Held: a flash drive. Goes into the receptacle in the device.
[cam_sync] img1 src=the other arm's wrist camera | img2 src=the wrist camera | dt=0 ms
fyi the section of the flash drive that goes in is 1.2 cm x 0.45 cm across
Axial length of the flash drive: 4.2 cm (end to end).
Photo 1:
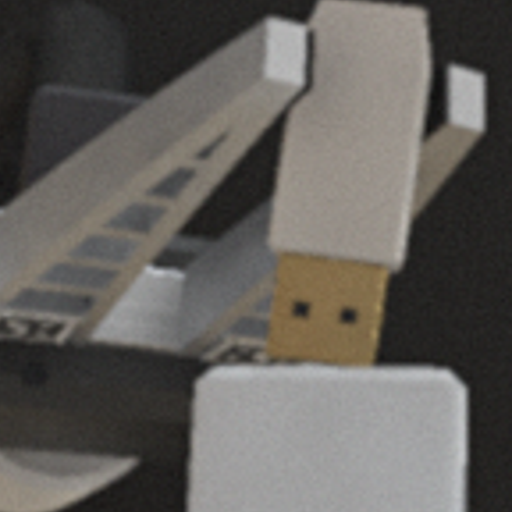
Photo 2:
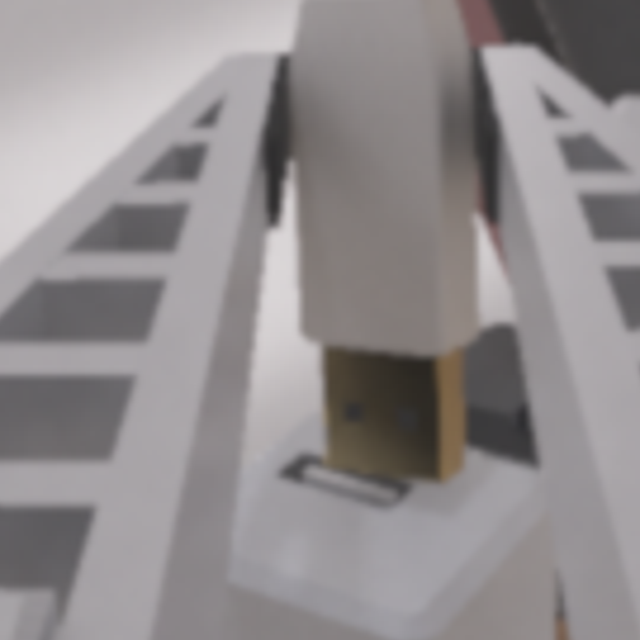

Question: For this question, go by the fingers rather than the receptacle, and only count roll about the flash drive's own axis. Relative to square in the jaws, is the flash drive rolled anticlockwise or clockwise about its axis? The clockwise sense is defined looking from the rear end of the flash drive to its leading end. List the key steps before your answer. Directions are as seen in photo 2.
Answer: Across its leading end, its midline runs from (337, 461) to (455, 478)
Square in the fingers, that would run from (327, 471) to (462, 466)
So it's rolled about 29° clockwise
So: Clockwise

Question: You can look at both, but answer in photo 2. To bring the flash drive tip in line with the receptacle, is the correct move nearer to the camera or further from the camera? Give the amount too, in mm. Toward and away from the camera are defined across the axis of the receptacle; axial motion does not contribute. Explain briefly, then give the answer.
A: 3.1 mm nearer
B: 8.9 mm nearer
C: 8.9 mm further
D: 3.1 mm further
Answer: Photo 2: leading end at (395, 469), receptacle at (344, 480)
Photo 1: leading end at (319, 363), receptacle at (367, 389)
Let g be the gap along the axis, d the offset away from photo 2's camera, and s the offset to the right in photo 2
s ≈ 4.6 mm
In photo 2 it looks 0.7 mm out along the axis: 0.84 g + 0.55 d - 0.01 s = 0.7
In photo 1 it looks -5.5 mm across the axis (right is positive): 0.45 d - 0.89 s = -5.5
Solving: g = 2.9 mm, d = -3.1 mm
So: D

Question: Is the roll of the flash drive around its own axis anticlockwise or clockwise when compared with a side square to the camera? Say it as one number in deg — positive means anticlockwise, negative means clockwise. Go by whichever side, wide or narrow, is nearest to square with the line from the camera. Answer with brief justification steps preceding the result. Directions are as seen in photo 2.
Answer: Across its leading end, its midline runs from (337, 461) to (455, 478)
Square to the camera, that would run from (327, 472) to (462, 466)
So it's rolled about 29° clockwise
So: -29

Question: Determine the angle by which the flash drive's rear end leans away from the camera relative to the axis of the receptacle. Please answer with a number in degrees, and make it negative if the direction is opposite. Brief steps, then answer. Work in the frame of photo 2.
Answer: If it were straight, the flash drive would be seen about 57° from end-on
It's seen about 71° from end-on
Its rear end leans 71 - 57 = 14° further from the camera, so its leading end points nearer to the camera
So: +14

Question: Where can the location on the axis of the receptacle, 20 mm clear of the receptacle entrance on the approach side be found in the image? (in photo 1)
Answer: (373, 224)

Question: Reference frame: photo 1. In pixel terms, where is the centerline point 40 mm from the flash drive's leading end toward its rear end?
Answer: (370, 30)

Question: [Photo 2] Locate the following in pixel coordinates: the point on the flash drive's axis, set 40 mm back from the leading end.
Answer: (378, 18)

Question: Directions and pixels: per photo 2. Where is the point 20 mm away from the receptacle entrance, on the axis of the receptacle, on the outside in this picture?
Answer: (335, 286)

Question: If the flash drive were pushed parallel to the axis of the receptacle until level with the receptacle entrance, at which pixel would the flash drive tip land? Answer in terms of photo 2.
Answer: (395, 497)

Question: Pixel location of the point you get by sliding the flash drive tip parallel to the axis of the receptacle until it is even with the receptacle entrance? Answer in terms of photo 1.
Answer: (318, 389)
